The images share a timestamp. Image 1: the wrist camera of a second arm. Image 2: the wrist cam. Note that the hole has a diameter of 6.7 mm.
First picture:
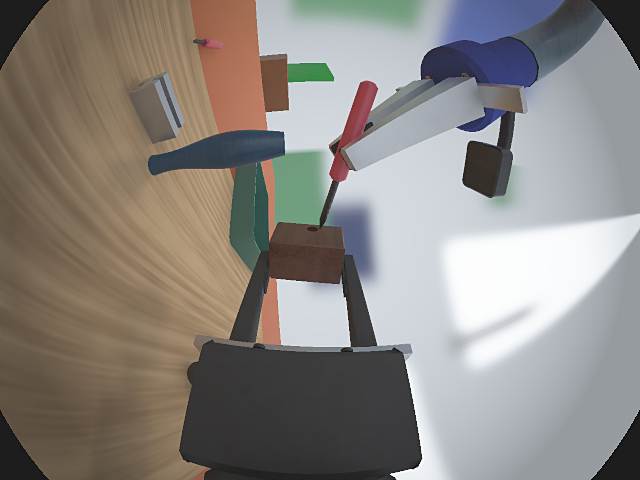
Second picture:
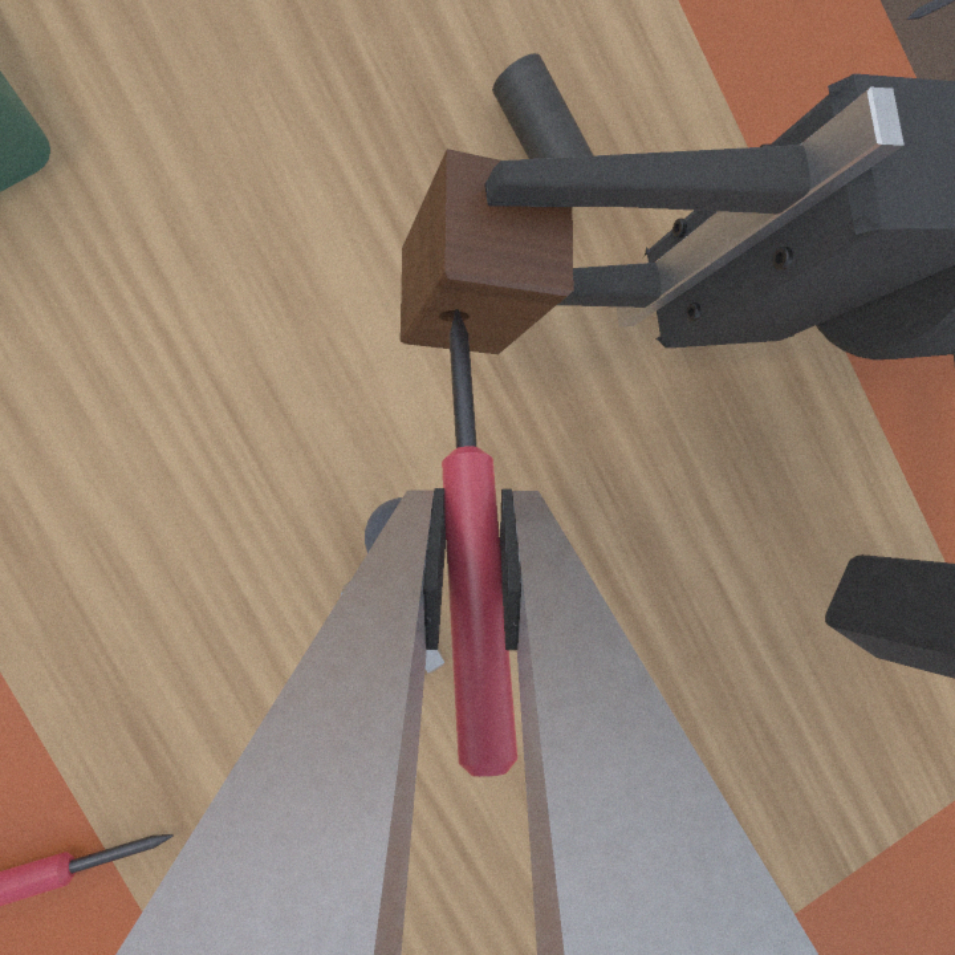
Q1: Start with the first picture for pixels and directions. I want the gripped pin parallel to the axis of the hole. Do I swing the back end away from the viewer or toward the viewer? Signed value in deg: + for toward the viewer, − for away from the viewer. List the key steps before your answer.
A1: If it were straight, the gripped pin would be seen about 64° from end-on
It's seen about 64° from end-on
Its back end leans 64 - 64 = 0°
Answer: 0
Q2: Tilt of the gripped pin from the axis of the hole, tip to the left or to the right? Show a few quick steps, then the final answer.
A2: Tip at (319, 228)
50 mm back along its center line: (347, 148)
If it were straight, that would be at (327, 144)
The difference has a component of 20.3 px to the right
At about 1.9 px/mm, that's 20.3 / 1.9 = 10.7 mm
Its back end leans asin(10.7 / 50) = 12° that way, so its tip points to the left
Answer: left
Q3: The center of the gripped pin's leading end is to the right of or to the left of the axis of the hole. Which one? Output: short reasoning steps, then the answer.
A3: Tip at (319, 228), hole at (312, 229)
Gap along the axis ≈ 0.2 mm
Pushed straight in, it lands at (319, 229)
Its miss has a component of 7.2 px to the right
Scale that way ≈ 1.67 px/mm
Offset = 7.2 / 1.67 = 4.3 mm
Answer: right
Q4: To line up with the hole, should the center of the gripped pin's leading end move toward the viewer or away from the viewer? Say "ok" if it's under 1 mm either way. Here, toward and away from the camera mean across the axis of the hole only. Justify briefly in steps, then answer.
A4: The first picture: tip at (319, 228), hole at (312, 229)
The second picture: tip at (457, 309), hole at (453, 316)
Let g be the gap along the axis, d the offset away from the first picture's camera, and s the offset to the right in the first picture
s ≈ 4.3 mm
In the first picture it looks 0.4 mm out along the axis: 0.9 g + 0.44 d - 0.01 s = 0.4
In the second picture it looks 0.6 mm across the axis (right is positive): -0.96 d + 0.27 s = 0.6
Solving: g = 0.2 mm, d = 0.6 mm
Answer: ok
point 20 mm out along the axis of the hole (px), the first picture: (314, 197)
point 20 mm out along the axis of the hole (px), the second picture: (452, 407)
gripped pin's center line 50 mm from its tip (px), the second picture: (473, 545)
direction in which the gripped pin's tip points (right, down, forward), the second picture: [-0.07, -0.95, 0.32]
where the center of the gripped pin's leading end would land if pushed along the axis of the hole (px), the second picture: (457, 308)
